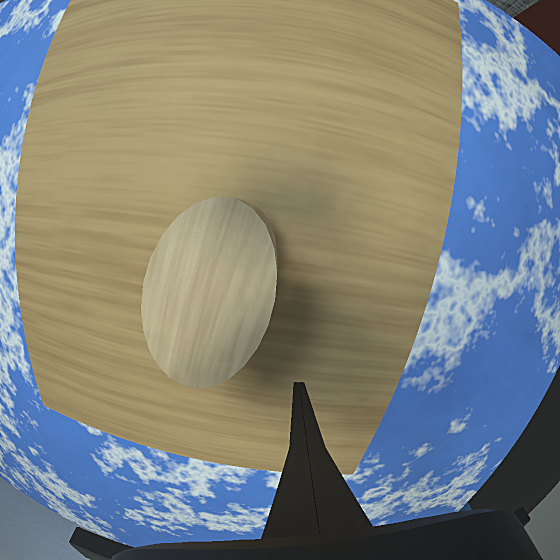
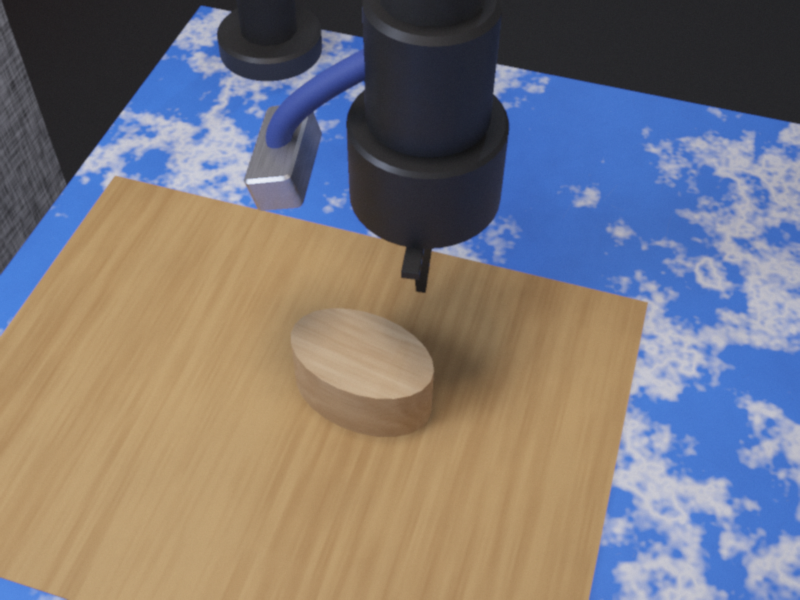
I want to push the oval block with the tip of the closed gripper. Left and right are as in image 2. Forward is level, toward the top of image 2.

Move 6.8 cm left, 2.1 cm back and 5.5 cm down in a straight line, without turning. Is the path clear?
No.
